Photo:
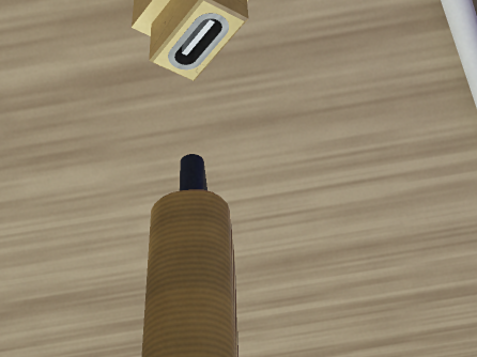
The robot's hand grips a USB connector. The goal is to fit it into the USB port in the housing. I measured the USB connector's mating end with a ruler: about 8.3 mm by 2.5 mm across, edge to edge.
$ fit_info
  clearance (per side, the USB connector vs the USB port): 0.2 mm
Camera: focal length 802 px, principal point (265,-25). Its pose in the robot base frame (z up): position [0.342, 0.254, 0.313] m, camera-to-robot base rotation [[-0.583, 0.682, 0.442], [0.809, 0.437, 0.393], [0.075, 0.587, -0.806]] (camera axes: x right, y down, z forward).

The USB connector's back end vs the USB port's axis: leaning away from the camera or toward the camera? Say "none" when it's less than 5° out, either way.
none
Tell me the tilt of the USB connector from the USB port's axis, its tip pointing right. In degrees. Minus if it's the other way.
1
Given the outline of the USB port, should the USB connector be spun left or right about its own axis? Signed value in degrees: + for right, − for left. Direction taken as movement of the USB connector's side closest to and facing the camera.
38
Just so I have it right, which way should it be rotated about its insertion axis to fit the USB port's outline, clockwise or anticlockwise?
Clockwise
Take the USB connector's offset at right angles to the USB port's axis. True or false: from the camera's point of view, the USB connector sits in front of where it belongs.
False
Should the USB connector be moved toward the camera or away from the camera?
toward the camera
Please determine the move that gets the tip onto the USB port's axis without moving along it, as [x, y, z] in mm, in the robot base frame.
[-0.8, 0.1, 0.0]
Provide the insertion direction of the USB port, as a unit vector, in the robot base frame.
[0.00, 0.00, -1.00]
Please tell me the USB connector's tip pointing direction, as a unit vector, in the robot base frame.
[0.01, 0.02, -1.00]
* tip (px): (194,178)
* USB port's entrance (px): (198,41)
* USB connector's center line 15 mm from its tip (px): (193,305)
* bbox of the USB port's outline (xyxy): [174, 18, 222, 64]
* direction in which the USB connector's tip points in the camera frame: [-0.06, -0.57, 0.82]
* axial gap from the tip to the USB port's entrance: 22 mm
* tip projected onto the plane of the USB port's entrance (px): (194,45)
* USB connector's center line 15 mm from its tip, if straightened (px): (195,307)
